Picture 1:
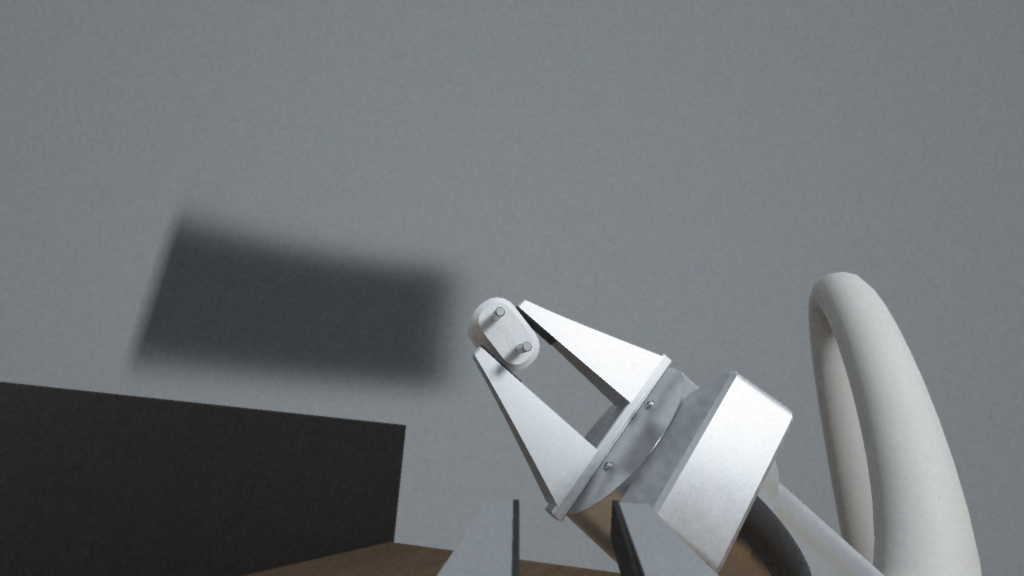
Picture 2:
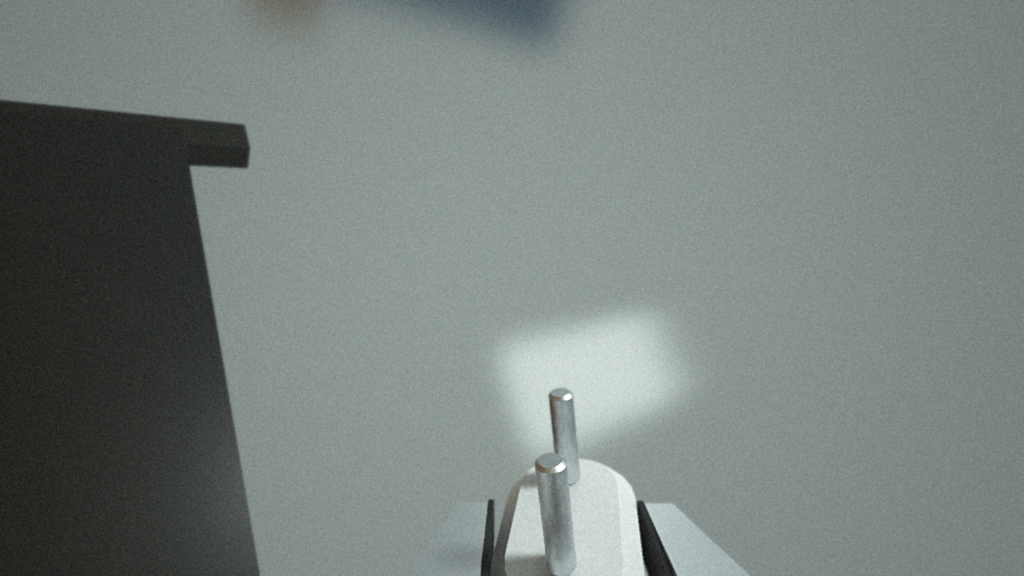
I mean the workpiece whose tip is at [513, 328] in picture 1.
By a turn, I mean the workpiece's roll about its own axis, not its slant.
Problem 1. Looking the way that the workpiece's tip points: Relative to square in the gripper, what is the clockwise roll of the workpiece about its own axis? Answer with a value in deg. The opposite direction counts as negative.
-9
